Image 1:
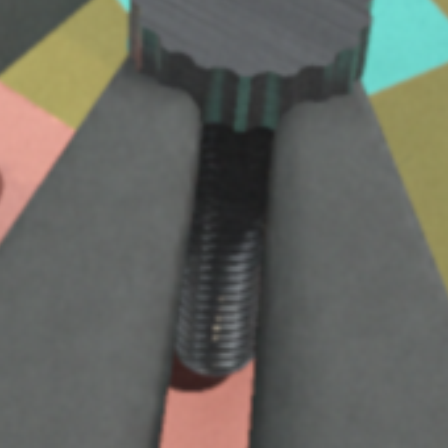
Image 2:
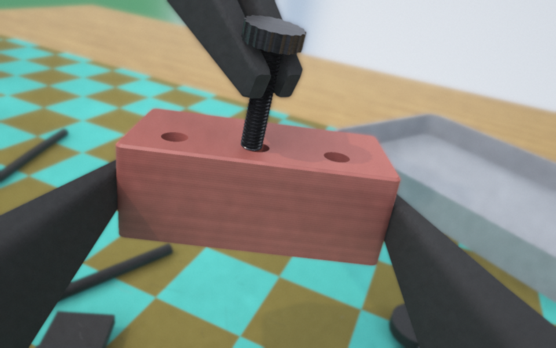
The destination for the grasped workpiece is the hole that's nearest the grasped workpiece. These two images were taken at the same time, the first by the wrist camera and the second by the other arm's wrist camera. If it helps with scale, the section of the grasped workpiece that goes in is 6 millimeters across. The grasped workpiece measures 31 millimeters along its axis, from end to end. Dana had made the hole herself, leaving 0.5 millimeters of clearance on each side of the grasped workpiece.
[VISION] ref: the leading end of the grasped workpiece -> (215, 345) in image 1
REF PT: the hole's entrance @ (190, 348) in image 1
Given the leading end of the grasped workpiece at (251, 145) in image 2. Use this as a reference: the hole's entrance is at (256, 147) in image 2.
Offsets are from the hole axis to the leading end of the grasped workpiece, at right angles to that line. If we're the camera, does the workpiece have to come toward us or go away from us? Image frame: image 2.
away from us

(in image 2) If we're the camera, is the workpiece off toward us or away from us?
toward us

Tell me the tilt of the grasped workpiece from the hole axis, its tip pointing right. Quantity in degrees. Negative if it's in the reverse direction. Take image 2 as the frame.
-4.6

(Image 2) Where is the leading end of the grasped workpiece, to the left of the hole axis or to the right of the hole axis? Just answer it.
left

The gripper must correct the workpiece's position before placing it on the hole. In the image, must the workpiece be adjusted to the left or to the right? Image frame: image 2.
To the right

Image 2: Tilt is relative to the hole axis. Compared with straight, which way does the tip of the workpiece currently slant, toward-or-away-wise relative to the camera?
Away from the camera

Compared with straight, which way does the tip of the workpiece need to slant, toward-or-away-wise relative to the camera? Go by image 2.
Toward the camera
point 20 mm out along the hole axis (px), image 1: (205, 177)
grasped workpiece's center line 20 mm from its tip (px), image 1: (237, 136)
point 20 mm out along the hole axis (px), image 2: (265, 71)
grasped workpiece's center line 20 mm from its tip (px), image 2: (265, 73)
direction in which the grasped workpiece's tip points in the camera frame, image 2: [-0.21, 0.82, 0.53]
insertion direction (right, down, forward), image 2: [-0.13, 0.90, 0.41]
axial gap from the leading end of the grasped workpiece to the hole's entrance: 0.6 mm
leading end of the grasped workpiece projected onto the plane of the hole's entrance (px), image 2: (251, 147)
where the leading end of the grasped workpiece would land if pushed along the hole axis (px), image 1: (214, 349)
